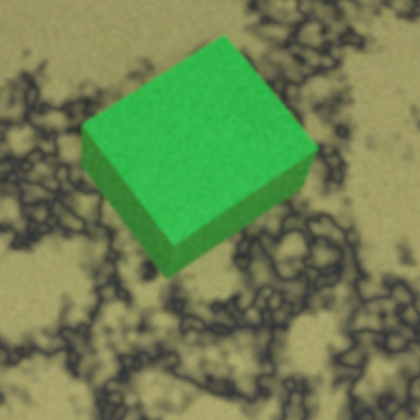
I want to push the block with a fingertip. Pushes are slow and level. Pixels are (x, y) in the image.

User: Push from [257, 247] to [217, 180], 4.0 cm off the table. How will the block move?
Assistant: It slides along with almost no turn.
